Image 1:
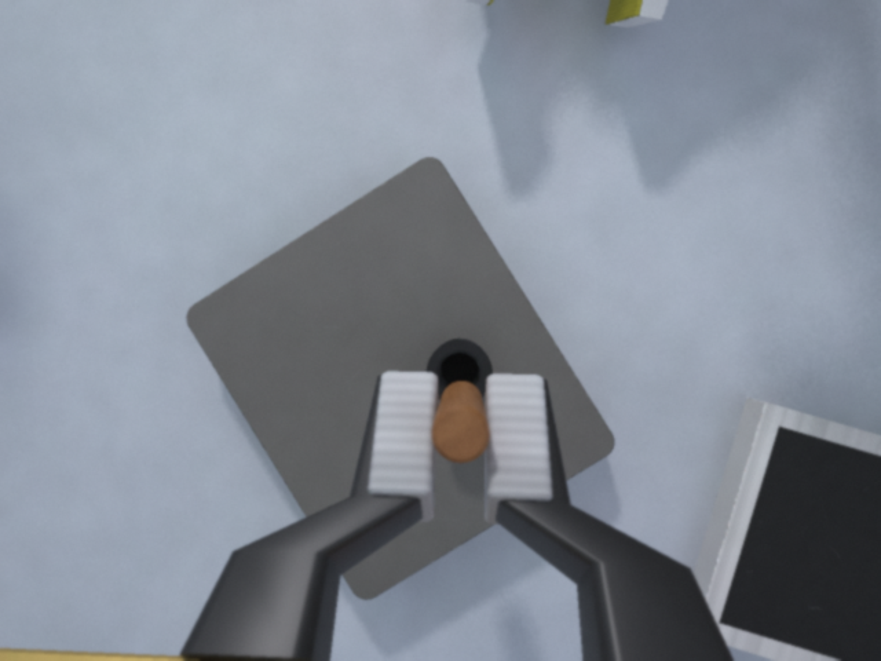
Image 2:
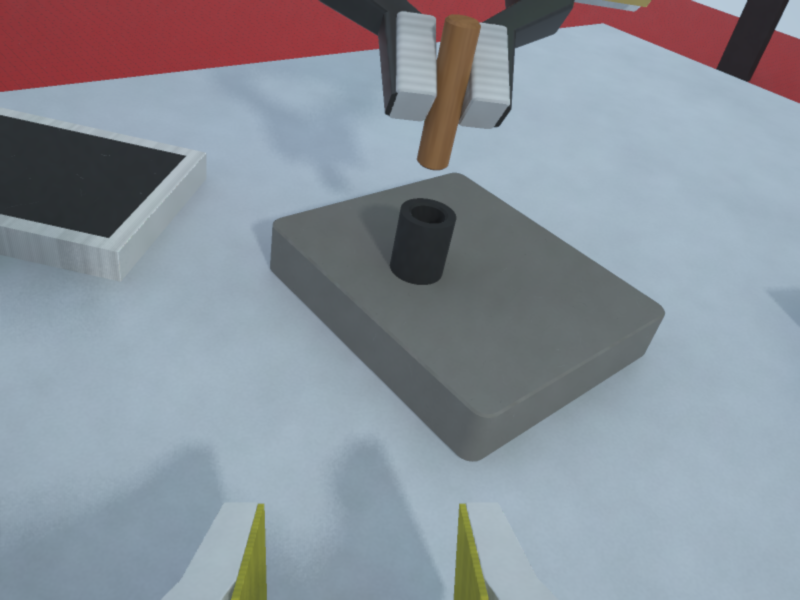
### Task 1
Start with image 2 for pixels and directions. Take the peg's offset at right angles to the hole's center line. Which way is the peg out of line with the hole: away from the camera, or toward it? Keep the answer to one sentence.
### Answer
It is out of line away from the camera.
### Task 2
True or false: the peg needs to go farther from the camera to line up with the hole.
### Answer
False
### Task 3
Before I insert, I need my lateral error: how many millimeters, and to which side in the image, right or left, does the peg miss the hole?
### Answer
1.8 mm, left
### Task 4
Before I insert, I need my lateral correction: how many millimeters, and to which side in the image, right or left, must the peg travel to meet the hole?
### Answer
1.8 mm, right
